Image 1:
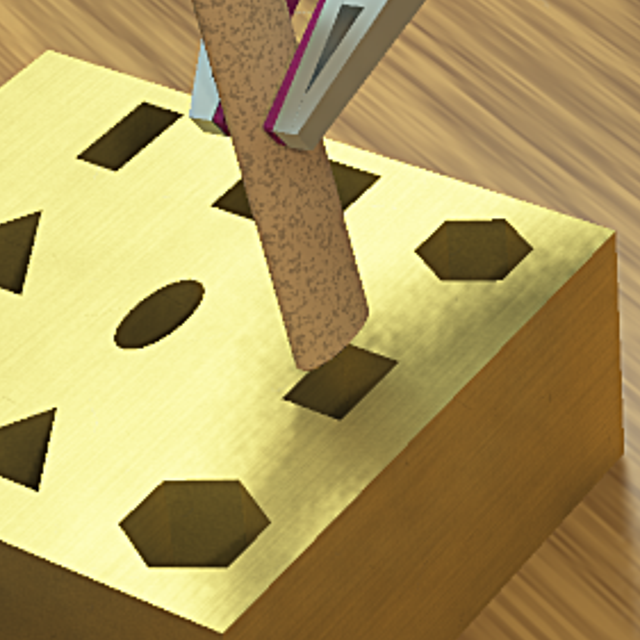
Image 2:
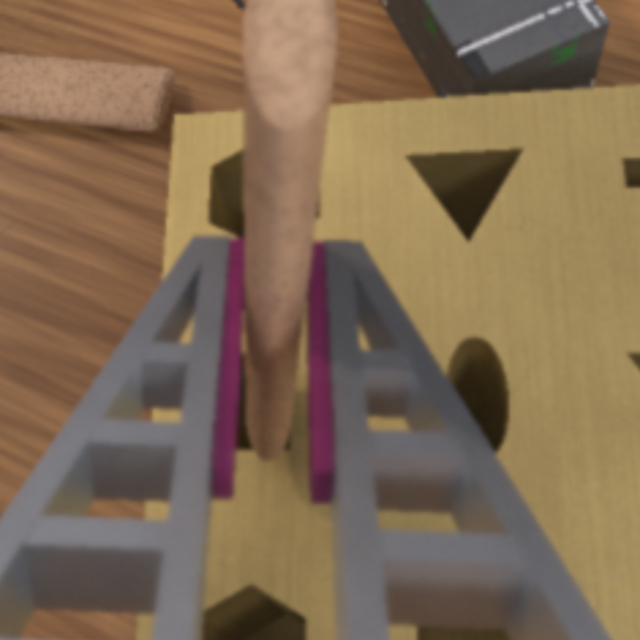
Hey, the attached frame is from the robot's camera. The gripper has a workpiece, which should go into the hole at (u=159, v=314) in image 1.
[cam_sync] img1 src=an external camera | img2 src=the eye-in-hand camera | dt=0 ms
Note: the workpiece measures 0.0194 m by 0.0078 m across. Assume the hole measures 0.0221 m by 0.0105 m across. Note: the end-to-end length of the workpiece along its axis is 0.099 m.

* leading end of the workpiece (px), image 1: (334, 342)
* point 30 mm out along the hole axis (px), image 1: (141, 172)
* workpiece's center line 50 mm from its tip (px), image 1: (264, 90)
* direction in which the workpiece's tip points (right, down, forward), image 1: [0.25, 0.85, 0.46]
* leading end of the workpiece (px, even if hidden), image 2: (269, 408)
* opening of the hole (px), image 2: (477, 397)
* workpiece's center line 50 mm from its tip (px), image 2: (276, 281)
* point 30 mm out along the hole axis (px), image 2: (486, 335)
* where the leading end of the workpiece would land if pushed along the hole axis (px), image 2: (272, 416)
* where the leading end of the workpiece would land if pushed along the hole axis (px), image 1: (336, 365)
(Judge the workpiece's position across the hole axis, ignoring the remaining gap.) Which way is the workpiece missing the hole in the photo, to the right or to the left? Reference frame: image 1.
It's missing it to the right.
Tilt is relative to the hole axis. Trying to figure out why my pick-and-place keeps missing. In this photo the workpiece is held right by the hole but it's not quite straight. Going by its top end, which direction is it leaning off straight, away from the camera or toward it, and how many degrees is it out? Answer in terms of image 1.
Away from the camera, 4°
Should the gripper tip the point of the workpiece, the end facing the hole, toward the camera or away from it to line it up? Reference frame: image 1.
Away from it
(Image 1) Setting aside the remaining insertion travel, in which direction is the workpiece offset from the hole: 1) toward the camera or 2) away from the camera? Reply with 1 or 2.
1
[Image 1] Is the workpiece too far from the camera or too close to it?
Too close to the camera, by 20 mm.
